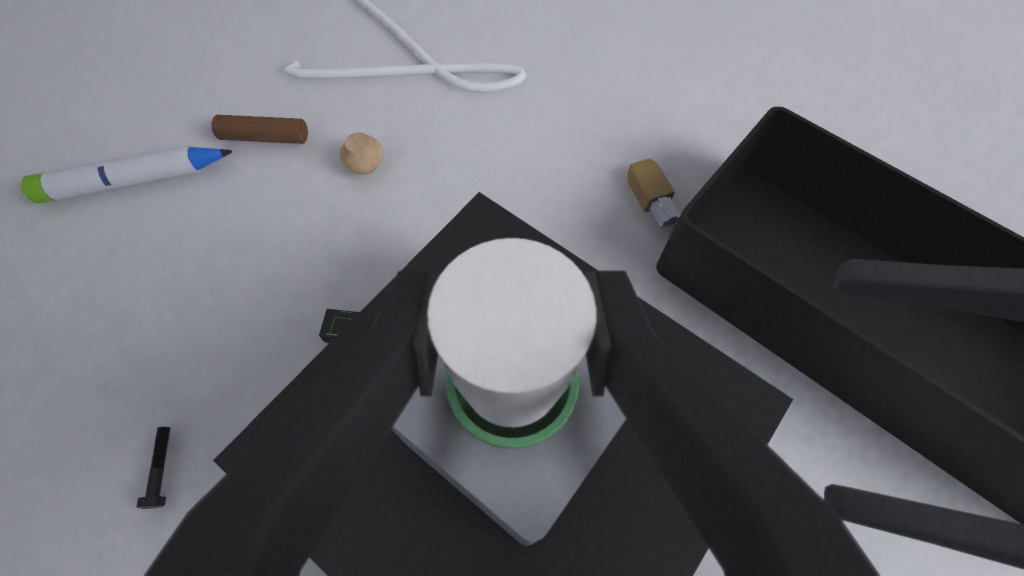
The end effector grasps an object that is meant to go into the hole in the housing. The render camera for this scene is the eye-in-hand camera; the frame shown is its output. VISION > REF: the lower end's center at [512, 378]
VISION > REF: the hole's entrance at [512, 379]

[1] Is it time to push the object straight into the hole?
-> Yes. It's lined up and straight, so slide it straight in.
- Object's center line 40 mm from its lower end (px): [512, 320]
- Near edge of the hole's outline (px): [512, 438]
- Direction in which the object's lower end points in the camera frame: [0.00, 0.44, 0.90]
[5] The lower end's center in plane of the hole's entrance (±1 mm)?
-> Yes
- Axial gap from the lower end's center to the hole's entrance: 0.000 m
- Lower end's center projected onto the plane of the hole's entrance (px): [512, 378]
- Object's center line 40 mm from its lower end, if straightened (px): [512, 320]
